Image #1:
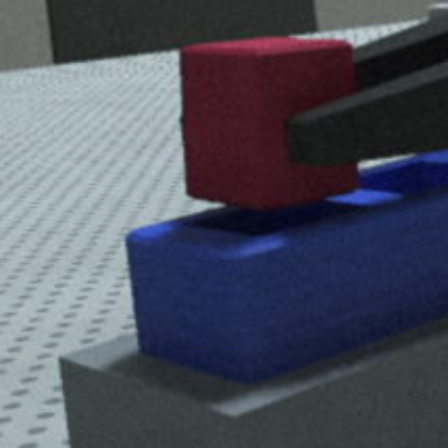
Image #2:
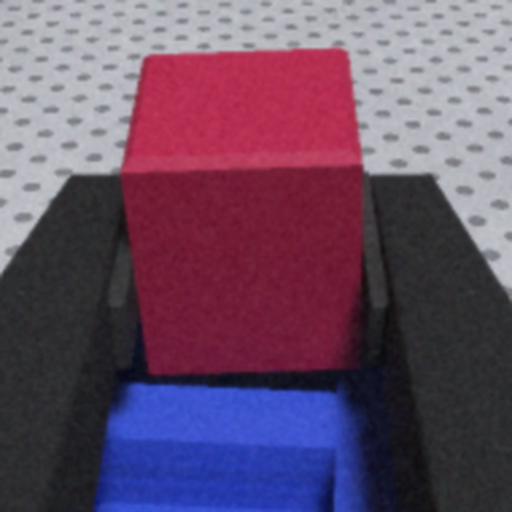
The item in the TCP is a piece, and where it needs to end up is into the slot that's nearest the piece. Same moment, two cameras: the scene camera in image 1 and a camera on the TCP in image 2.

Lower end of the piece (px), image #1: (272, 196)
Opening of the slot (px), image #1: (275, 214)
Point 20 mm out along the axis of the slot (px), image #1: (261, 97)
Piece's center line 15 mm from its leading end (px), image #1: (268, 108)
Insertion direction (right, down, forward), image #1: [0.12, 0.99, 0.01]
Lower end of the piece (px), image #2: (255, 309)
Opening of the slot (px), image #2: (232, 318)
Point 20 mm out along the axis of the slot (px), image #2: (228, 161)
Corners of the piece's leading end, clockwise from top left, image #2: (173, 258), (339, 253), (349, 369), (160, 374)
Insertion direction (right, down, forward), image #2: [0.00, 0.84, 0.55]
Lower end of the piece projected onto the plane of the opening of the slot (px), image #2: (256, 328)
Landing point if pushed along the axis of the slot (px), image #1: (274, 211)

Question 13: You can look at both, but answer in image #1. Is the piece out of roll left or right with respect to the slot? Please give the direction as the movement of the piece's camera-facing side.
Right

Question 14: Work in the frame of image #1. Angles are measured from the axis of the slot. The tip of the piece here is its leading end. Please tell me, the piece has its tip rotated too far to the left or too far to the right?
Too far to the left.

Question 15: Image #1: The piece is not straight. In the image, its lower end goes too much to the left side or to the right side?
left

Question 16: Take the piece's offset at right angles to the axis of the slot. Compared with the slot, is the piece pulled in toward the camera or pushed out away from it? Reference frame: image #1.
Pushed out

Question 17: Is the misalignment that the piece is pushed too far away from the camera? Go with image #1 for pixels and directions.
Yes

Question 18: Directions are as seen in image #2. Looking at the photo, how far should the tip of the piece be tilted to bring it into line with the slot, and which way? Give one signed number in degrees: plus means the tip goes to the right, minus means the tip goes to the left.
-2.3°

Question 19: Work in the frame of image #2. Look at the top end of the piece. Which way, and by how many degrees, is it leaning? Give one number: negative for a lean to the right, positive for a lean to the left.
+2.3°
